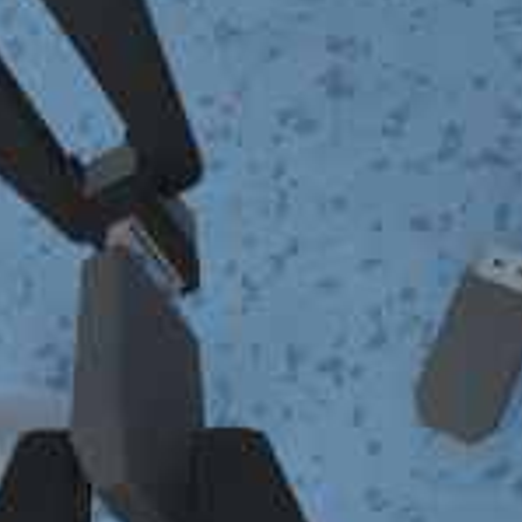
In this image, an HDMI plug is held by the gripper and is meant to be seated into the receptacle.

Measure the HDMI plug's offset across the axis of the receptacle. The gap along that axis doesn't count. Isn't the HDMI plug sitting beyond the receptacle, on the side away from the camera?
No
